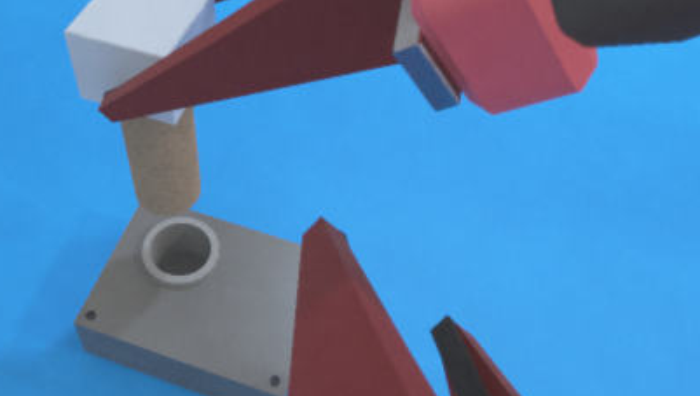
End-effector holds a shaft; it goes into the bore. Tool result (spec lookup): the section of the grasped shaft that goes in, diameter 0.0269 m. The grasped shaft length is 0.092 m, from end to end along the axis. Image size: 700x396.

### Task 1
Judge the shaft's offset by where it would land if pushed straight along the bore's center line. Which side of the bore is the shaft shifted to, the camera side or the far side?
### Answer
The far side, 5 mm.

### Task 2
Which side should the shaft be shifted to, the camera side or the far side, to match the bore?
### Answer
The camera side, 5 mm.

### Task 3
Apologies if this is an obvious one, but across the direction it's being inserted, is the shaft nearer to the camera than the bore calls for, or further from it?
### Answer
further

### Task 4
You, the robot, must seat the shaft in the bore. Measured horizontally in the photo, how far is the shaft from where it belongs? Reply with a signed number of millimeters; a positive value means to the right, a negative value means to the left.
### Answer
-2 mm

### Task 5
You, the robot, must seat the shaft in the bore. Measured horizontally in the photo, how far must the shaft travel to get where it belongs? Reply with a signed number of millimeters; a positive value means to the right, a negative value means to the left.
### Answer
+2 mm

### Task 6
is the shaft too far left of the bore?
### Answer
yes

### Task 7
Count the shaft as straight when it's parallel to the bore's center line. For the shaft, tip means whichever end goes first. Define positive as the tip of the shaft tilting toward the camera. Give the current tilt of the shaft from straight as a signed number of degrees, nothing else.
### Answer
3

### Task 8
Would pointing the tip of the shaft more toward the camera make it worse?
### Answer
Yes

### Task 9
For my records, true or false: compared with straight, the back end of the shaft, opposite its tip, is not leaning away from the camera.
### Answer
False
